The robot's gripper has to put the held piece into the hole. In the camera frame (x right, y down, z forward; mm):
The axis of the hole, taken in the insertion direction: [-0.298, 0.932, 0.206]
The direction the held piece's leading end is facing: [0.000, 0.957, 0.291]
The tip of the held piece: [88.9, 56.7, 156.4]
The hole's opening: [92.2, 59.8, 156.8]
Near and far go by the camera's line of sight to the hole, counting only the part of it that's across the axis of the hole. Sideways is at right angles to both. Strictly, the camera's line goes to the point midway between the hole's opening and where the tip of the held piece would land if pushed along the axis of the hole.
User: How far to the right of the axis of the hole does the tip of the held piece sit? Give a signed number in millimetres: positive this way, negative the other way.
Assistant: -3

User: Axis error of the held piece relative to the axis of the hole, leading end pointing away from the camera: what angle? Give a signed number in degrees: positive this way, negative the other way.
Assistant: 15

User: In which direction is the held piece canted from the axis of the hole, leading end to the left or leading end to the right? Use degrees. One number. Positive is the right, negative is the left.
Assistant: 10
